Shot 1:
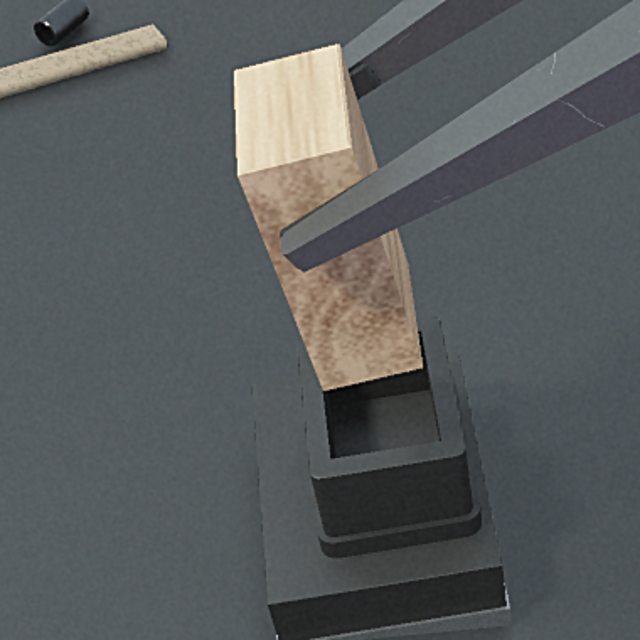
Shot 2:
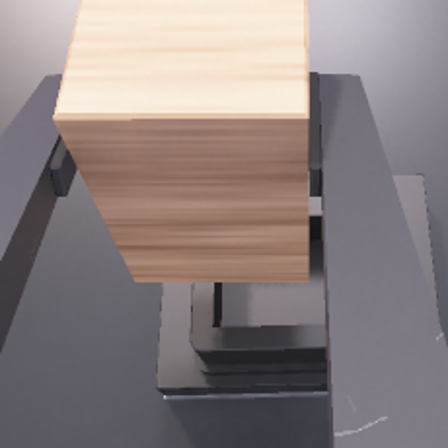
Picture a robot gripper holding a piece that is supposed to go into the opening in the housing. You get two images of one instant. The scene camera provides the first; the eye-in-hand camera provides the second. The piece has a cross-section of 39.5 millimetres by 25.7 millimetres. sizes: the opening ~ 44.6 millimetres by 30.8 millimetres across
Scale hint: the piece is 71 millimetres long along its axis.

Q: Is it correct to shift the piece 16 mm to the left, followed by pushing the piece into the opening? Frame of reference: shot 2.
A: Not yet. That move goes the wrong way. Swing the piece's tail end 7 deg toward the bottom of the picture, pivoting on its tip. Move the piece 16 mm to the right. Then push it straight in.
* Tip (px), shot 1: (367, 327)
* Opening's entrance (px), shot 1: (377, 392)
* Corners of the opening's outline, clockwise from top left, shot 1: (317, 348), (421, 330), (441, 440), (330, 459)
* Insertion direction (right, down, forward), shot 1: [0.11, 0.67, 0.74]
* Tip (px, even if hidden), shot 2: (225, 230)
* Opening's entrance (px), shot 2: (292, 268)
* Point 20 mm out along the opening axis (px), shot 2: (292, 248)
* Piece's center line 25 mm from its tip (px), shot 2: (215, 181)
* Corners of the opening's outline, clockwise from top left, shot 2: (216, 218), (367, 214), (375, 322), (212, 327)
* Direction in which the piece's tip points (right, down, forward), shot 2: [0.01, 0.60, 0.80]
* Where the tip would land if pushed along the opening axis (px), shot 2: (237, 273)
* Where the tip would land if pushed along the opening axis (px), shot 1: (386, 432)
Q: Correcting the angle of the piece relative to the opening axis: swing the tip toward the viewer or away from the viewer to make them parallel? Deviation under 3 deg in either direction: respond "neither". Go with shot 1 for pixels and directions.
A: neither
